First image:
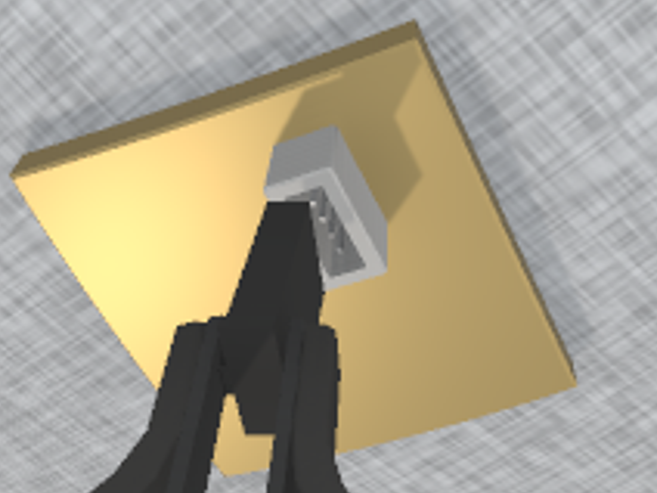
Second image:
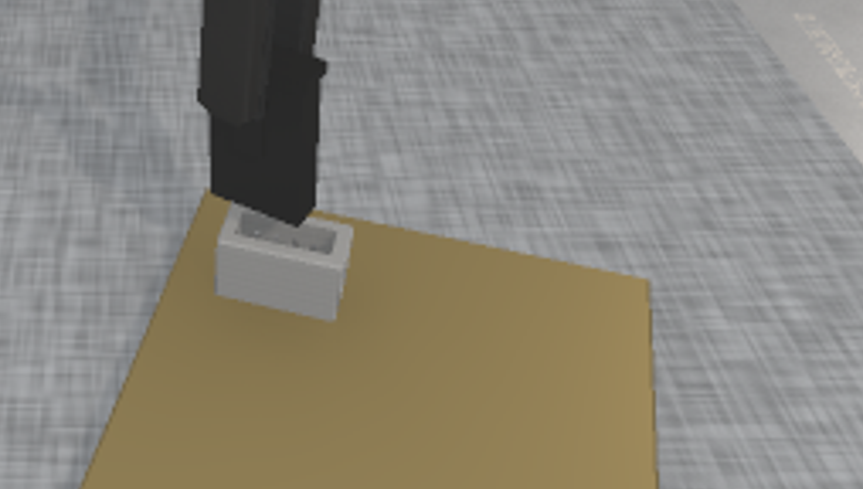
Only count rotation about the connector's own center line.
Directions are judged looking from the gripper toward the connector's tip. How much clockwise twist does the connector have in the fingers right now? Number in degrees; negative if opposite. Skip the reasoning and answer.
-4
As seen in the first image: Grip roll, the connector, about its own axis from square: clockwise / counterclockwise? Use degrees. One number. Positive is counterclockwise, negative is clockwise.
4
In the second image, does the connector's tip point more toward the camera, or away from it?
away
